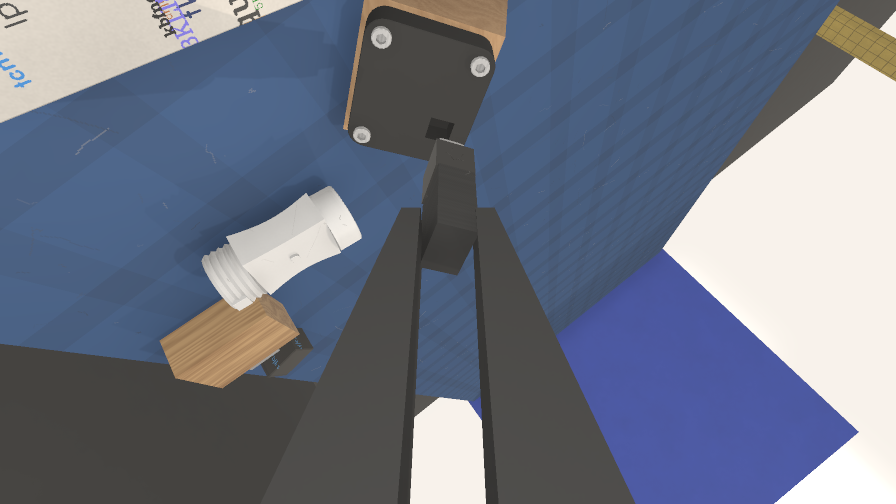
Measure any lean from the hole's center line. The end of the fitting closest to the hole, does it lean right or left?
It leans right.
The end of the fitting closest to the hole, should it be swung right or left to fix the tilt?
It should be swung left.
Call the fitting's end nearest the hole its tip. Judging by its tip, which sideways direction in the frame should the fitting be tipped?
Left
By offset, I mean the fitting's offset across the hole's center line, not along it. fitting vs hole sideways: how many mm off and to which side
2.7 mm, right
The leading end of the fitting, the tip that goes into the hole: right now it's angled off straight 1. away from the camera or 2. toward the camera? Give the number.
1
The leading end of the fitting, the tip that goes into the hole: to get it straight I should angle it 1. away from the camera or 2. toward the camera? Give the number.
2
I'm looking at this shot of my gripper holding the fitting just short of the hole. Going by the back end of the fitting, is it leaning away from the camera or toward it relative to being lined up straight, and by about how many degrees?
Toward the camera, 4°
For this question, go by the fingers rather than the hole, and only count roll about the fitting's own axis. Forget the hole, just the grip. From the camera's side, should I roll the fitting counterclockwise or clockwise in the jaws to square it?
counterclockwise
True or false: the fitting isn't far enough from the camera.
True
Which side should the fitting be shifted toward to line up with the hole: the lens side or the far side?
the far side
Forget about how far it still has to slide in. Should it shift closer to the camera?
No
